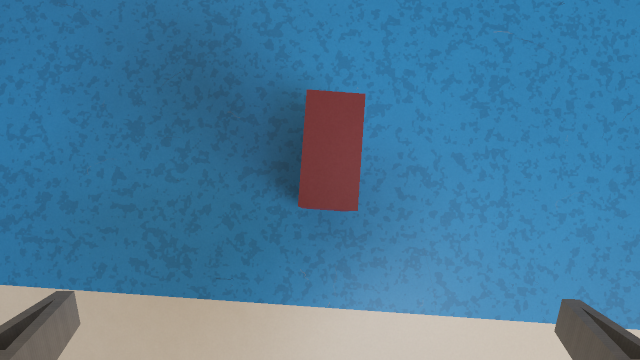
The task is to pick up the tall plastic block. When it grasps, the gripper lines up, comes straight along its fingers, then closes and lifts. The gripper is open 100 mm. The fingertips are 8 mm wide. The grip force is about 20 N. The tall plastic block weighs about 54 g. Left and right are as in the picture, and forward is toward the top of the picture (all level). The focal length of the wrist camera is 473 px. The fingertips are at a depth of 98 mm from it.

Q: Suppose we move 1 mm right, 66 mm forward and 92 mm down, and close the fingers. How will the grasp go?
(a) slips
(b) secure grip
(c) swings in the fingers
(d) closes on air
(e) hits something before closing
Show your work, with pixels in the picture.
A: Open fingertips: (197, 100) and (440, 105)
Their height above the table: 41 mm
Way in: clear.
The fingers overlap it by 35 mm from their tips.
Width at the pads: 20 mm
Once gripped, the pads press on it head-on.
Weight: about 54 g
Center of mass: (328, 160)
The pads can hold that.
Answer: b
